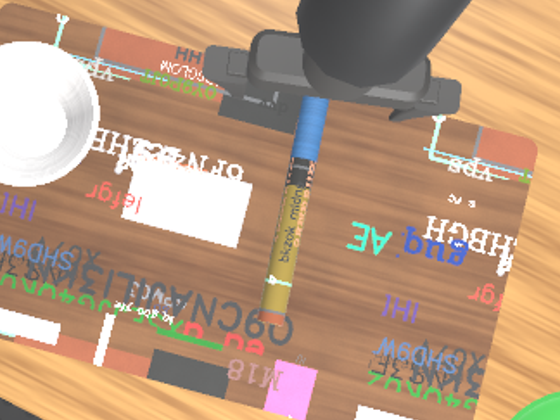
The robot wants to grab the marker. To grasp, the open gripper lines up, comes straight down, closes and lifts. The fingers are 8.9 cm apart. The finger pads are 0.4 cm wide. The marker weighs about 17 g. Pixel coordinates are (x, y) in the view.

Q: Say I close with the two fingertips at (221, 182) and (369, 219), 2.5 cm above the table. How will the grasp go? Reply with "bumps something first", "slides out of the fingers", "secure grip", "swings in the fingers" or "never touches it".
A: never touches it
